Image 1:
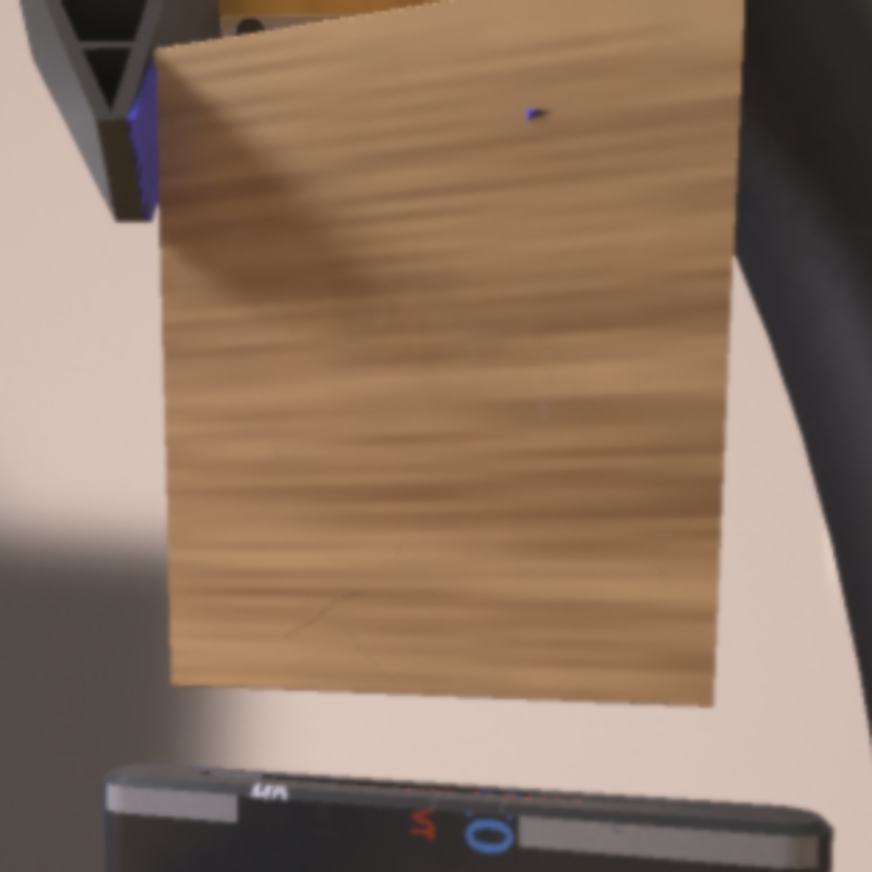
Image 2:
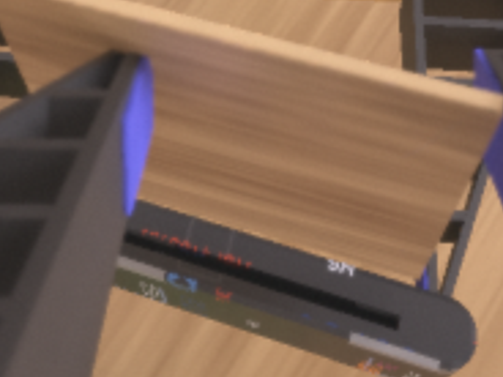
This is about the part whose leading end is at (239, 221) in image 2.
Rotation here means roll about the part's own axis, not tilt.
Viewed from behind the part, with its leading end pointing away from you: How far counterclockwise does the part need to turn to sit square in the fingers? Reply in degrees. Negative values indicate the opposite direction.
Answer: 14.2
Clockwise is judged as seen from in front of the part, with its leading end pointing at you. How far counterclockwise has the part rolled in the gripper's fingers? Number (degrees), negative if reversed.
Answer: 14.2
